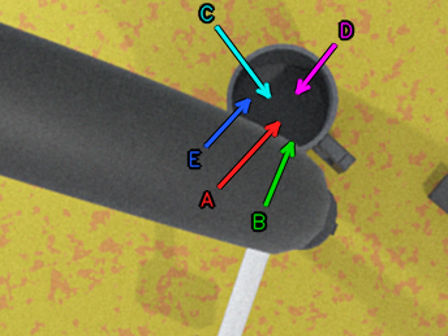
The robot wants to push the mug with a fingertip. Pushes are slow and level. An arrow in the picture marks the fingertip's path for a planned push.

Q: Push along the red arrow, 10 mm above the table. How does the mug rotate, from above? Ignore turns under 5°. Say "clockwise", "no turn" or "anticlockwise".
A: no turn
